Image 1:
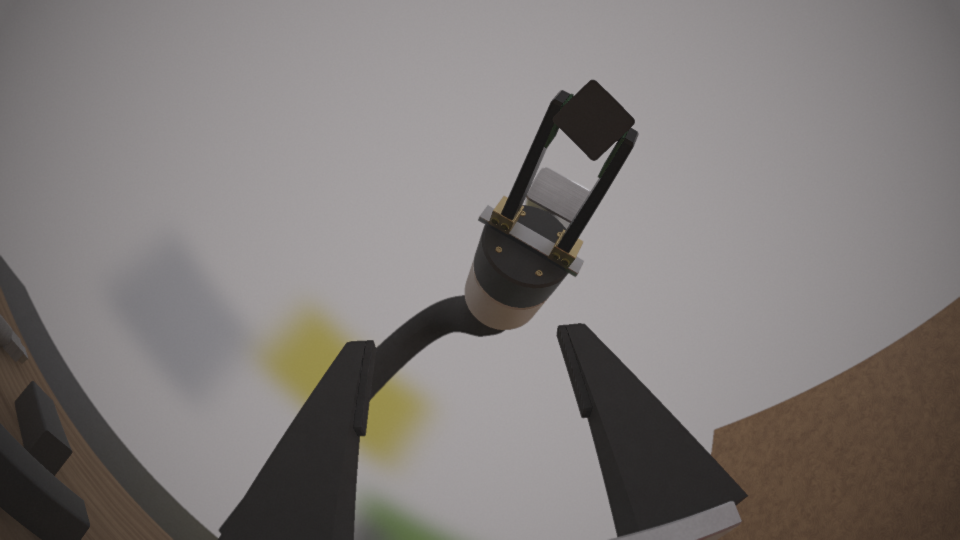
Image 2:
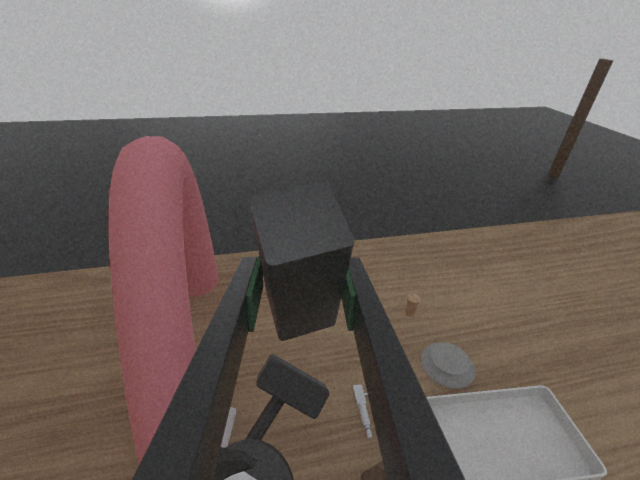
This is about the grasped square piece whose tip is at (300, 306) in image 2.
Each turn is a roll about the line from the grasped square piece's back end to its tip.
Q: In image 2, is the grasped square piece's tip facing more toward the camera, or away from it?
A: away

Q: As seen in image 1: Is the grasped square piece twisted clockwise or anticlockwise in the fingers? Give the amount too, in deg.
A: 17° clockwise

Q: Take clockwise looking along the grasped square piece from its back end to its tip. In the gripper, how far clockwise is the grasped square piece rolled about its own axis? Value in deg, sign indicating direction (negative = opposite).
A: -17

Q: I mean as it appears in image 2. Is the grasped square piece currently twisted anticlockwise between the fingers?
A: yes

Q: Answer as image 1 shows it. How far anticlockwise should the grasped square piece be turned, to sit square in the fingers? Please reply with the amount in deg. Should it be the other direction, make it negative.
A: 17
